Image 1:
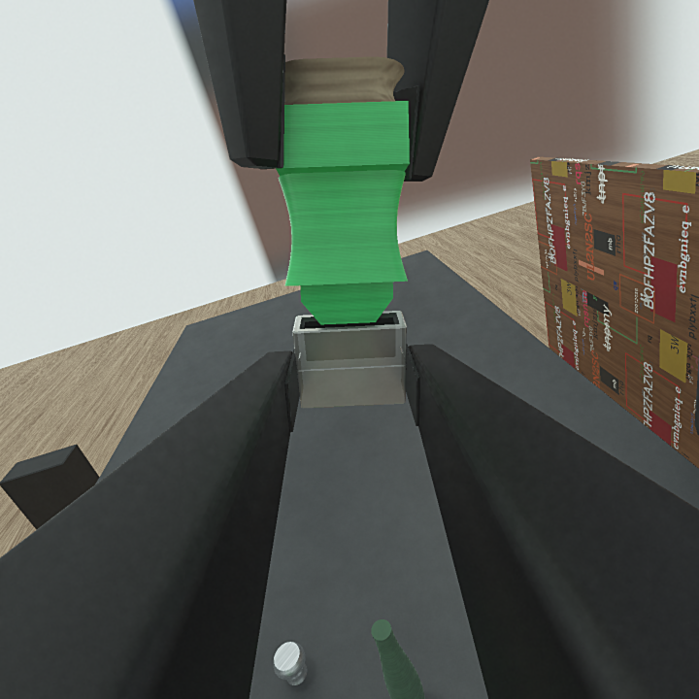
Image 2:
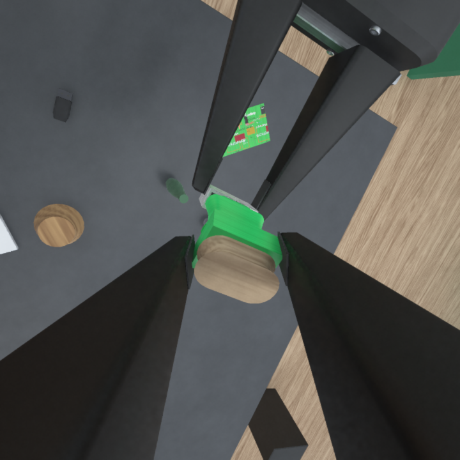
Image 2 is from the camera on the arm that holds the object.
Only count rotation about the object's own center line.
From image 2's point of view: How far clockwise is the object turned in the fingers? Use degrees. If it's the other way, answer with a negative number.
+30

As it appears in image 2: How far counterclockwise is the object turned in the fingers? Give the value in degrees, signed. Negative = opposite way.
-30

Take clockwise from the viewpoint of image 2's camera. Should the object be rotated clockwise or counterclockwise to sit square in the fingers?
counterclockwise

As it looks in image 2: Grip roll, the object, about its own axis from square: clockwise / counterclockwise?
clockwise
